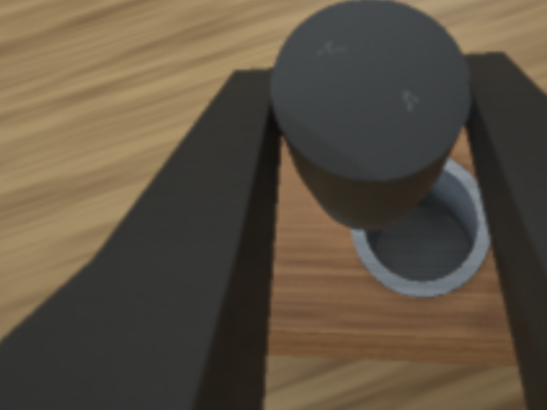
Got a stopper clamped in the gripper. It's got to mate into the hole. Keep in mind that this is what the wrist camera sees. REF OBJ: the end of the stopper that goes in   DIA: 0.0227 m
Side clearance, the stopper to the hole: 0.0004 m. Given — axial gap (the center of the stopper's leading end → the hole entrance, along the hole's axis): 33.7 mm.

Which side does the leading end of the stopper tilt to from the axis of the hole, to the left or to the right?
left

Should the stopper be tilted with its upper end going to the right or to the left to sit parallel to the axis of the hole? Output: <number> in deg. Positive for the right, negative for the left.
-6.1

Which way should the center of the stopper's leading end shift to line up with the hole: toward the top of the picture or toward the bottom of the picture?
up

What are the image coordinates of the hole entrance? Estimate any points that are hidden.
(419, 219)

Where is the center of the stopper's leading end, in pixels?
(366, 172)

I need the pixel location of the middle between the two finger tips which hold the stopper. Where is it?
(368, 78)

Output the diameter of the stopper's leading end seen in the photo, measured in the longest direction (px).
113 px

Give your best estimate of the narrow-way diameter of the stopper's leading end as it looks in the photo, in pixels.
111 px

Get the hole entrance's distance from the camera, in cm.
14.0 cm

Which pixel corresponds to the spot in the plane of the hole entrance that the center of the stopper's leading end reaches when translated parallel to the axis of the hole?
(381, 226)

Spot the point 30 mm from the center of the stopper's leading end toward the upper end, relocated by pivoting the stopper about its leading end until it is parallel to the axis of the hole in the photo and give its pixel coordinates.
(344, 93)

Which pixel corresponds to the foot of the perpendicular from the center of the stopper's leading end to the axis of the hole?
(414, 163)
